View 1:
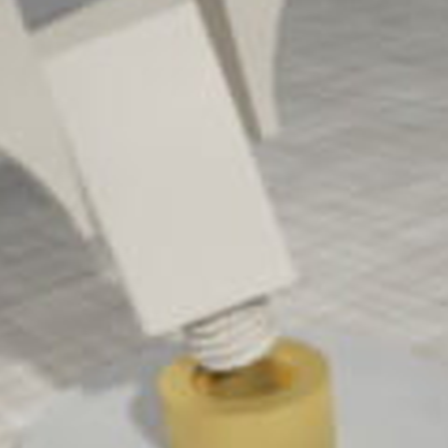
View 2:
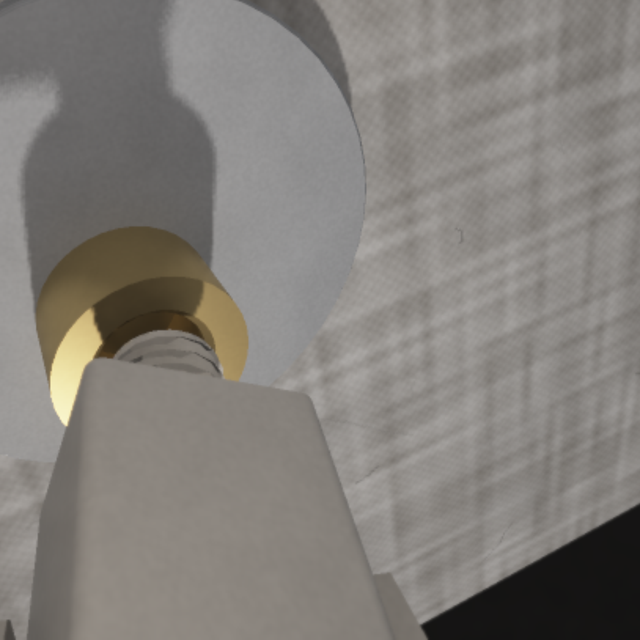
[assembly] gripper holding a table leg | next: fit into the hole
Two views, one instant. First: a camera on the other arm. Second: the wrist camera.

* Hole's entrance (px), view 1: (244, 373)
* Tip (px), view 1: (236, 343)
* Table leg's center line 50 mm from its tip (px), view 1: (133, 83)
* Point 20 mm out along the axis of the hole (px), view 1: (232, 265)
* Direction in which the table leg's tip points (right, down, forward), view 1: [0.33, 0.79, 0.51]
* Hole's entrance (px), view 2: (154, 367)
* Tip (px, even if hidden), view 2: (164, 373)
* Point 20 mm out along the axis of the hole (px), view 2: (204, 475)
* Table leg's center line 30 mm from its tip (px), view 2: (185, 598)
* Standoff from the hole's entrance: 5 mm
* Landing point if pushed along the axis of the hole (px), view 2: (154, 352)
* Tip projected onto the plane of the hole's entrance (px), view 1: (238, 367)
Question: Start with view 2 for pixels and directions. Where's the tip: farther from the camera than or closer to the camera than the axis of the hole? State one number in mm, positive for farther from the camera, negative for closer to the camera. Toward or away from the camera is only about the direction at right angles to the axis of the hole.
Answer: -2
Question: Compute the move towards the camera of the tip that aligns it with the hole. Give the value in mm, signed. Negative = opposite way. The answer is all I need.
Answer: -2
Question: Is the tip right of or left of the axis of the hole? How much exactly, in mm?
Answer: Right, 1 mm
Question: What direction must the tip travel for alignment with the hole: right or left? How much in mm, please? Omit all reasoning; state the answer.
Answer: Left, 1 mm
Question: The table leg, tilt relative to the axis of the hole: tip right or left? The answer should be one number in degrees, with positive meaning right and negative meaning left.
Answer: 14
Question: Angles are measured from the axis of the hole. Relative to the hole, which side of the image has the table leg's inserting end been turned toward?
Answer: Right
